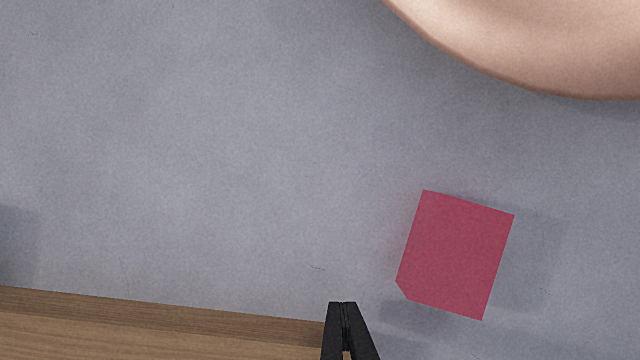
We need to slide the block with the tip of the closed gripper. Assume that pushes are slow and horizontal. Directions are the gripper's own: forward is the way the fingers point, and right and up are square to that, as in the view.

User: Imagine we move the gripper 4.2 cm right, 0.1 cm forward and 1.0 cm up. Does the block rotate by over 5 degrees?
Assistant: Yes.

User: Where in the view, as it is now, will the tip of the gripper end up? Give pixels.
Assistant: (443, 288)

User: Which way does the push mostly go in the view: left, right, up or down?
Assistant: right

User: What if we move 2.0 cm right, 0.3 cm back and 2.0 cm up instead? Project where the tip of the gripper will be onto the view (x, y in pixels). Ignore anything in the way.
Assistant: (391, 270)

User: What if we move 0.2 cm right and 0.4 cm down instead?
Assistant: (345, 321)
